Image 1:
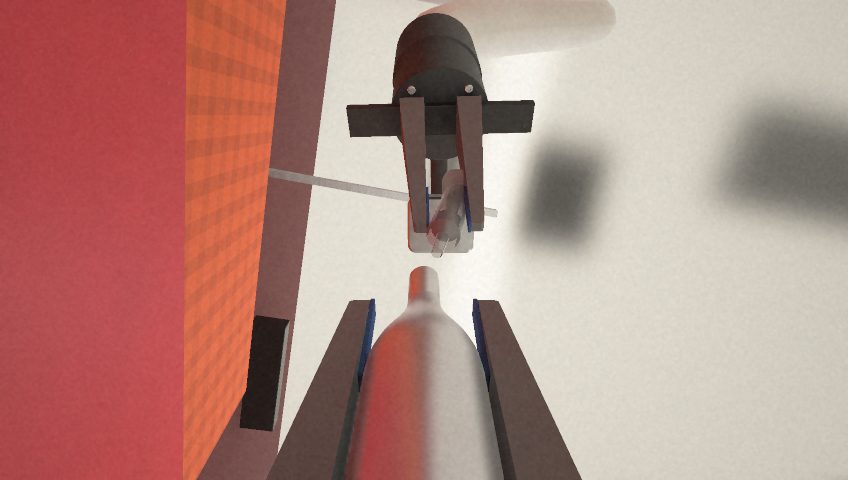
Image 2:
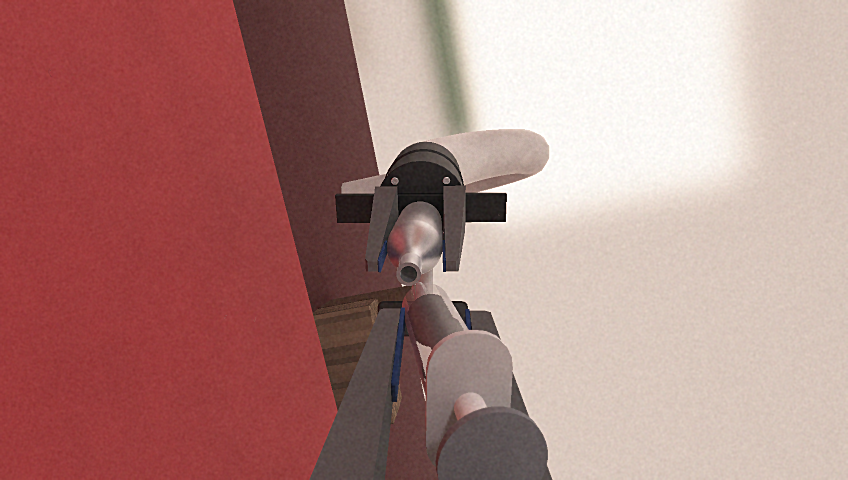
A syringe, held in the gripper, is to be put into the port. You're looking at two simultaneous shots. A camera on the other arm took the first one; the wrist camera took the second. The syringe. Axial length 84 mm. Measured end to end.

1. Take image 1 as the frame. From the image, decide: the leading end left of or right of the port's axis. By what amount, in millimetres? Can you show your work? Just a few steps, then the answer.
Leading end at (436, 252), port at (423, 279)
Gap along the axis ≈ 25.8 mm
Pushed straight in, it lands at (439, 287)
Its miss has a component of 14.8 px right
Scale that way ≈ 3.07 px/mm
Offset = 14.8 / 3.07 = 4.8 mm
=> right, 4.8 mm
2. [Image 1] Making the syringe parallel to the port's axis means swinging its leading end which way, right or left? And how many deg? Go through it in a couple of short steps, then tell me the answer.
Leading end at (436, 252)
50 mm back along its center line: (452, 208)
If it were straight, that would be at (434, 208)
The difference has a component of 18.6 px right
At about 2.08 px/mm, that's 18.6 / 2.08 = 8.9 mm
Its back end leans asin(8.9 / 50) = 10° that way, so its leading end points left
=> right, 10 degrees
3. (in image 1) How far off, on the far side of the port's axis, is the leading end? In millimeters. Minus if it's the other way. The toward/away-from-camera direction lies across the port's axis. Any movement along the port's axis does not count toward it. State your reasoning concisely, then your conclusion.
Leading end at (436, 252), port at (423, 279)
Gap along the axis ≈ 25.8 mm
Pushed straight in, it lands at (439, 287)
Its miss has a component of 8.5 px away from the camera
Scale that way ≈ 2.68 px/mm
Offset = 8.5 / 2.68 = 3.2 mm
=> 3.2
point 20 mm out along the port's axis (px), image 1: (423, 252)
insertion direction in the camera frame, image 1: [0.00, 0.41, -0.91]
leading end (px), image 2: (418, 287)
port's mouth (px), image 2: (408, 274)
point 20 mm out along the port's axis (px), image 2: (404, 290)
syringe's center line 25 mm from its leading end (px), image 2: (430, 315)
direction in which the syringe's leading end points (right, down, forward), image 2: [-0.15, -0.21, 0.97]
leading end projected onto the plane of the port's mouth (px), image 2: (421, 266)
